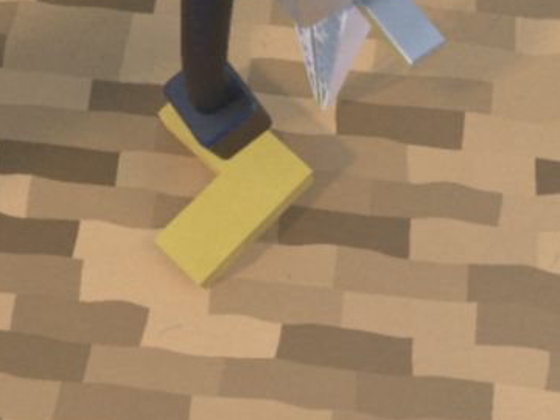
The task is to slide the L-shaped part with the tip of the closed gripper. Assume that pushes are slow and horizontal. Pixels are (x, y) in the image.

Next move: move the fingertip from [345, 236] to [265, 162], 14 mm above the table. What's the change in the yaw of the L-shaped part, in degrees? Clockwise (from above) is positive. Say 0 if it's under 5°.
-23
